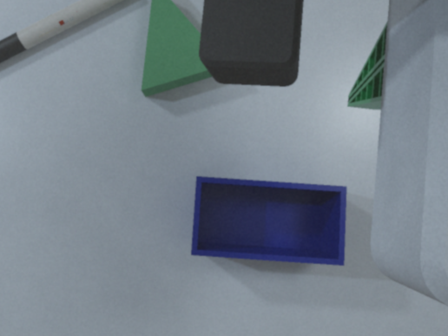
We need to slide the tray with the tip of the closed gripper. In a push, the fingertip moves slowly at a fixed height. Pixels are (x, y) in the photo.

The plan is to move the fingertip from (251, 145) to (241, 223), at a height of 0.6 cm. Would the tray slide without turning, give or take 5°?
No.

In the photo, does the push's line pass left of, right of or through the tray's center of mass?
Left of it

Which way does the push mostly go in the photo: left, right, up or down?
down
